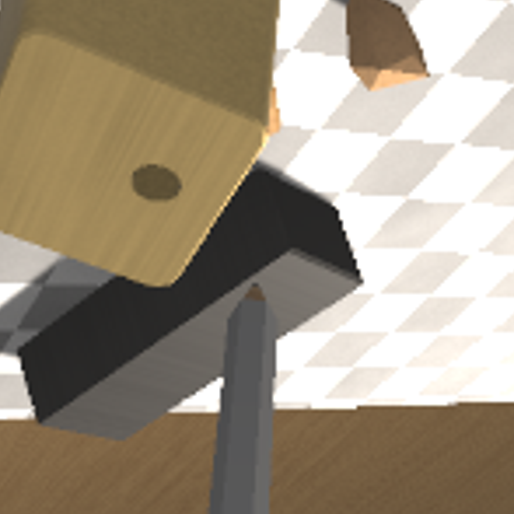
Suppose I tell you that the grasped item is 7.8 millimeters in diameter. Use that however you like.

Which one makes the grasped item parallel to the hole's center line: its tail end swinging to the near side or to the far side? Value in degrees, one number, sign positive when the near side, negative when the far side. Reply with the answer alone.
-22
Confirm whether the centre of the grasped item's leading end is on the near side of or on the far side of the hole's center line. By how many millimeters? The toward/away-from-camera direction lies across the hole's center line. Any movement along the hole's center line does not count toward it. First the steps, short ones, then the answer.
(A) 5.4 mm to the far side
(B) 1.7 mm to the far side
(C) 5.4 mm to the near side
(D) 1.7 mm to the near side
Leading end at (255, 285), hole at (155, 183)
Gap along the axis ≈ 22.8 mm
Pushed straight in, it lands at (266, 176)
Its miss has a component of 22.8 px to the near side
Scale that way ≈ 4.25 px/mm
Offset = 22.8 / 4.25 = 5.4 mm
So: C
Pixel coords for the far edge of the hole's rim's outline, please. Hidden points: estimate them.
(154, 201)
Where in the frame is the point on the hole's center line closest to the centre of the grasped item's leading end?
(140, 290)
